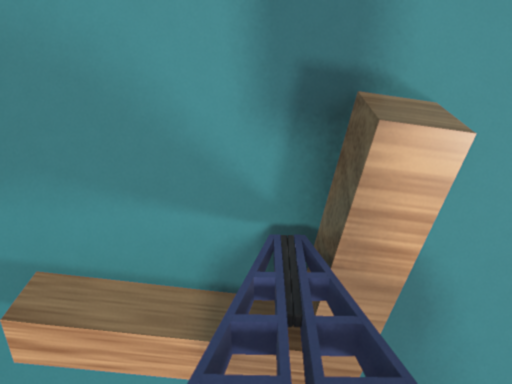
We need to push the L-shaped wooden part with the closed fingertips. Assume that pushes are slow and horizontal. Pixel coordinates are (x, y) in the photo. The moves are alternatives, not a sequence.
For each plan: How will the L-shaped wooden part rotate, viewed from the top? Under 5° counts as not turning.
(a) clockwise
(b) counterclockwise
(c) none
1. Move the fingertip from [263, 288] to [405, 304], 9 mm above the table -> c
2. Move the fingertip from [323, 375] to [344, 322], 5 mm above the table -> b
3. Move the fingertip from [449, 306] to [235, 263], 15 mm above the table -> b
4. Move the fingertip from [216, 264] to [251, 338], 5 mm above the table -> b
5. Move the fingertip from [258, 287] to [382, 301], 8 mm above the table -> c
